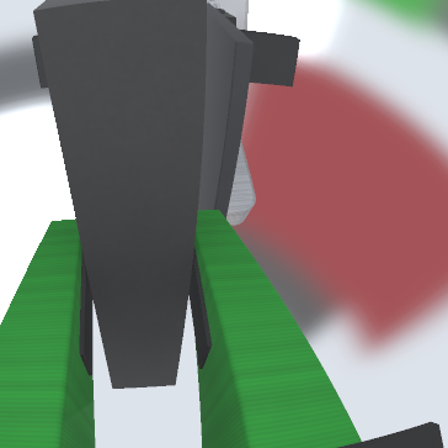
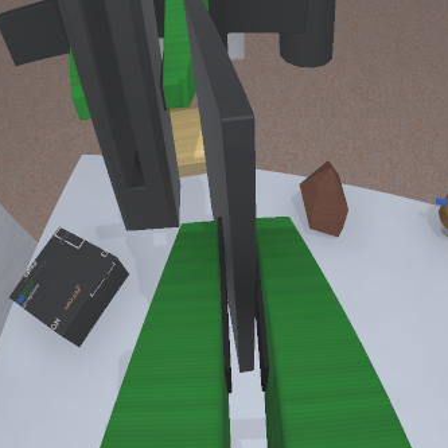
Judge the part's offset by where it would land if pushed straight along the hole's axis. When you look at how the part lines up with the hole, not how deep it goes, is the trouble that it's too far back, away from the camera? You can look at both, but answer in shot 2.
Yes
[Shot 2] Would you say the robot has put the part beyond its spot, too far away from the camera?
Yes
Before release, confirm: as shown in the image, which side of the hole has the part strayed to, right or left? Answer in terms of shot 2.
Right
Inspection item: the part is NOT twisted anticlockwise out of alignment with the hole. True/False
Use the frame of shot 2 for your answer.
False
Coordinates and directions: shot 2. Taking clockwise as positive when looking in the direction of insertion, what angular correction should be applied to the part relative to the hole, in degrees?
1.9°
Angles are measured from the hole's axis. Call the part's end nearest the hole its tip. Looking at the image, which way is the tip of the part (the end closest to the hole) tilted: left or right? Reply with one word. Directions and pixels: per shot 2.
left
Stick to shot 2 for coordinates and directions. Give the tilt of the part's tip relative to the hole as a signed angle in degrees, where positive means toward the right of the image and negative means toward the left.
-5.4°
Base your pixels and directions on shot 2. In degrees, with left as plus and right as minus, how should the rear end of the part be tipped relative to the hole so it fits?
+5.4°
